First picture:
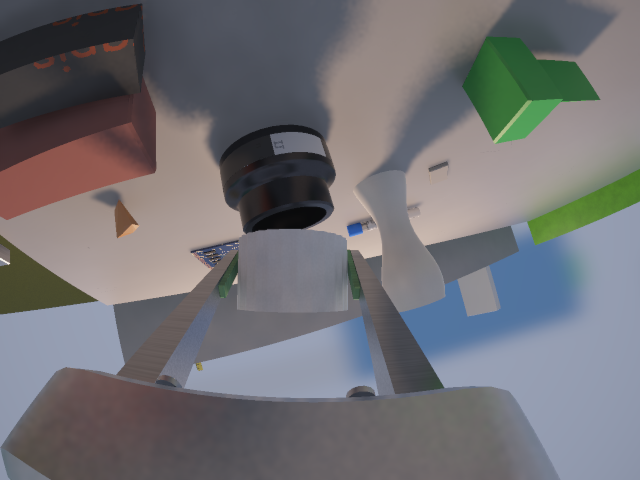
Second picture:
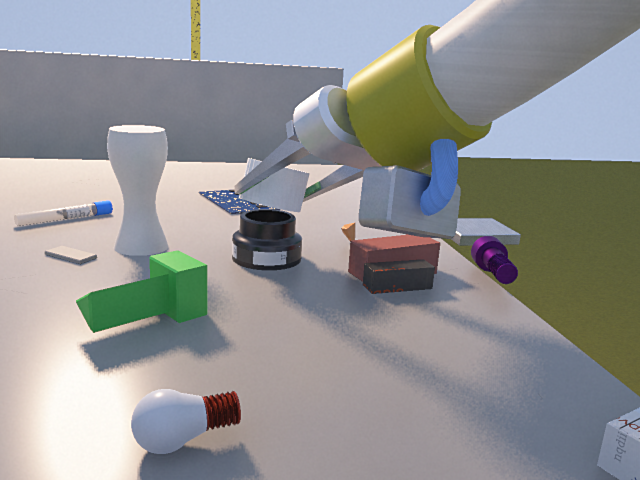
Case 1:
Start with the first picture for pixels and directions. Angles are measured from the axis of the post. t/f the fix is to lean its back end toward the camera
true

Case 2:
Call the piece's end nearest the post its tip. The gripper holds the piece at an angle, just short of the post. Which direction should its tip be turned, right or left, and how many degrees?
Left, 15 degrees
